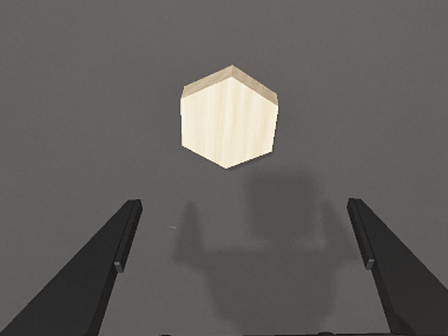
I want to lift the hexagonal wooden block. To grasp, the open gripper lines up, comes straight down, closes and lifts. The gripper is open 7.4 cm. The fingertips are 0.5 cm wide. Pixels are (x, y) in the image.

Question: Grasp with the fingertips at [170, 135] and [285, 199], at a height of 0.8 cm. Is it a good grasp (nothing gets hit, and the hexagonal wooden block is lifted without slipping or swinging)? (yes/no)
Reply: no
